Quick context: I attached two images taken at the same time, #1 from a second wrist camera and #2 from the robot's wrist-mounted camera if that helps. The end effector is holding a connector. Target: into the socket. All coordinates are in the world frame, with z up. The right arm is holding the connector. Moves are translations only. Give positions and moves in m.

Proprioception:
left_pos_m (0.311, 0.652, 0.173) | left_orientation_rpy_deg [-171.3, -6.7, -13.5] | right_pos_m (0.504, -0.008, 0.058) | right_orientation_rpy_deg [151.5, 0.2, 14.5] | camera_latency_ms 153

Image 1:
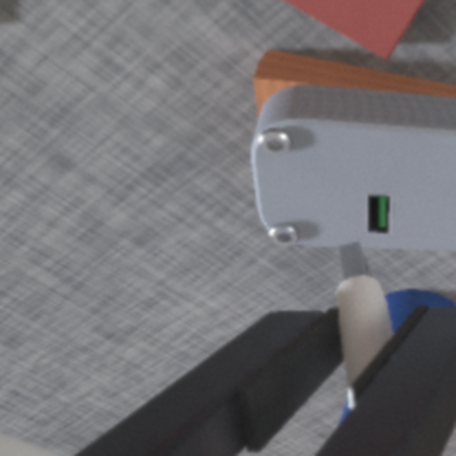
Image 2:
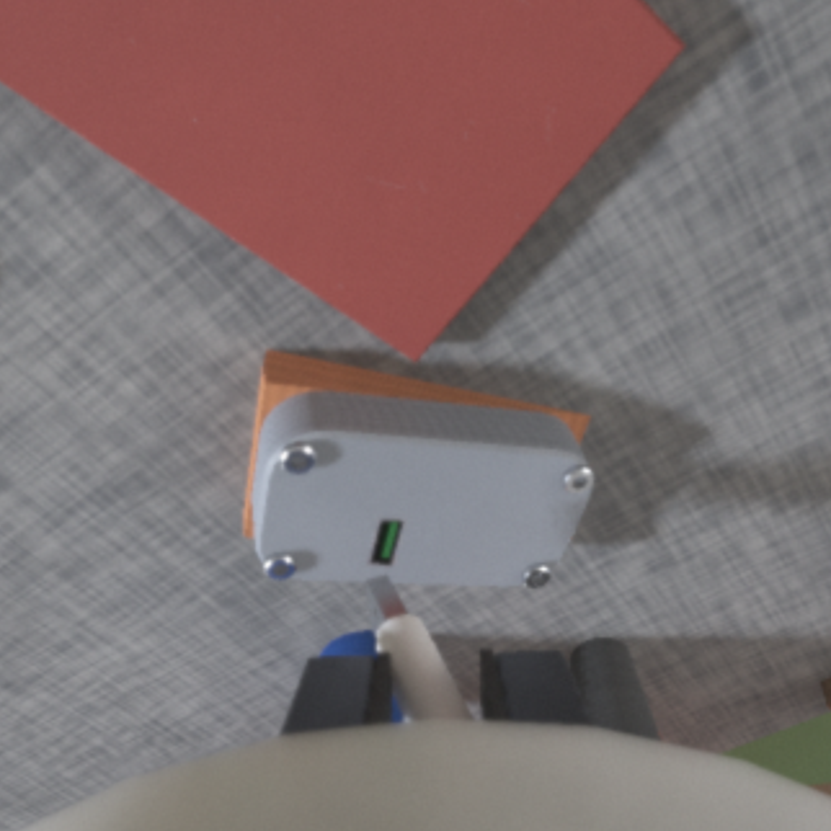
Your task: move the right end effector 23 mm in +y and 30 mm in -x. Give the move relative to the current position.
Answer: (-0.030, 0.023, 0.000)
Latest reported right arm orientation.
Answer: [151.5, 0.2, 14.5]
